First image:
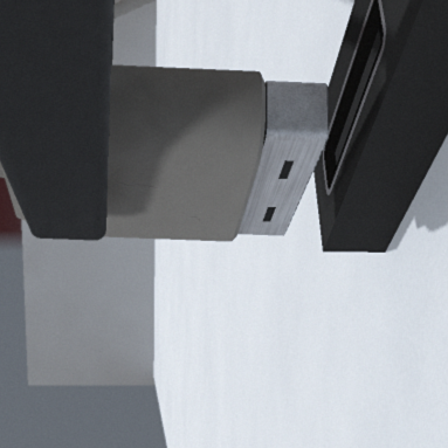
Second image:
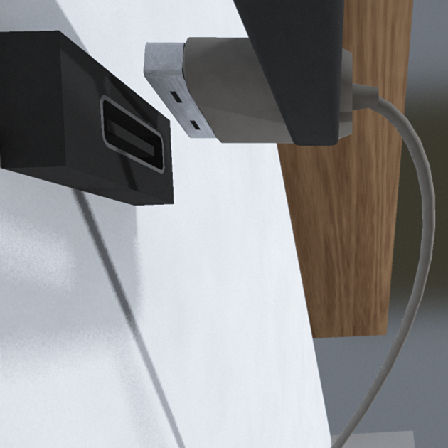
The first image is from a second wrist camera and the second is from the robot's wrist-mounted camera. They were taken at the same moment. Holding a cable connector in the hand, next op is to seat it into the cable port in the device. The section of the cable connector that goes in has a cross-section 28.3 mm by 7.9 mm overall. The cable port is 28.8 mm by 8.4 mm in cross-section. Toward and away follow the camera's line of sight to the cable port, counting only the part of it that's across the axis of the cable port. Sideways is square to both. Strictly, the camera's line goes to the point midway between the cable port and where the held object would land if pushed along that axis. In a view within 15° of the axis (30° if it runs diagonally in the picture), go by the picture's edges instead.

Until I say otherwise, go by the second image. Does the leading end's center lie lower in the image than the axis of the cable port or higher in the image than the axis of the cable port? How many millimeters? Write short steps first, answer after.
Leading end at [170, 95], cable port at [136, 139]
Gap along the axis ≈ 7.2 mm
Pushed straight in, it lands at [138, 96]
Its miss has a component of 42.9 px toward the top of the picture
Scale that way ≈ 4.75 px/mm
Offset = 42.9 / 4.75 = 9.0 mm
So: higher, 9.0 mm
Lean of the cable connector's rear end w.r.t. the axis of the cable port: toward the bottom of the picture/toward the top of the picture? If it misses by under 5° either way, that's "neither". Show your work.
Leading end at [170, 95]
30 mm back along its center line: [303, 96]
If it were straight, that would be at [303, 92]
The difference has a component of 4.6 px toward the bottom of the picture
At about 4.66 px/mm, that's 4.6 / 4.66 = 1.0 mm
Its rear end leans asin(1.0 / 30) = 2° that way, so its leading end points toward the top of the picture
So: neither
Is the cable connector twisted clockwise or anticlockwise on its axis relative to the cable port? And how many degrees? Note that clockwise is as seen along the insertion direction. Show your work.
Across its leading end, its midline runs from [169, 112] to [171, 80]
Matched to the cable port, that would run from [170, 113] to [170, 78]
So it's rolled about 11° clockwise
So: clockwise, 11°
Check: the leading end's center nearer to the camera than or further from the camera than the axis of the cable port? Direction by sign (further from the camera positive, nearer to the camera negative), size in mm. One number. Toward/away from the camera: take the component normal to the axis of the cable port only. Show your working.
The second image: leading end at [170, 95], cable port at [136, 139]
The first image: leading end at [303, 168], cable port at [350, 103]
Let g be the gap along the axis, d the offset away from the second image's camera, and s the offset downward in the second image
s ≈ -9.0 mm
In the second image it looks 8.4 mm out along the axis: 0.92 g + 0.38 d + 0.02 s = 8.4
In the first image it looks 8.5 mm across the axis (down is positive): 0.89 d - 0.45 s = 8.5
Solving: g = 7.3 mm, d = 5.0 mm
So: 5.0
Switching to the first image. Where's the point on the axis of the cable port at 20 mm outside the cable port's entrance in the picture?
[211, 101]
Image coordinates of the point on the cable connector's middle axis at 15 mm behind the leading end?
[197, 164]
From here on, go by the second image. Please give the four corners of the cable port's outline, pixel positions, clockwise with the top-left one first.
[102, 97], [161, 138], [163, 171], [104, 141]
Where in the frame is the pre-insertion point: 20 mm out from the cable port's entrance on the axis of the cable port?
[227, 136]
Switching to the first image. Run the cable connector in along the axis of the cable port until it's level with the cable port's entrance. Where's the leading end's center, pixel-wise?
[354, 169]
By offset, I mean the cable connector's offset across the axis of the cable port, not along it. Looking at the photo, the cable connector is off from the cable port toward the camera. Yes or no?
Yes
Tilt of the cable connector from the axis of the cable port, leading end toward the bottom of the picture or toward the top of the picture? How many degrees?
down, 2°
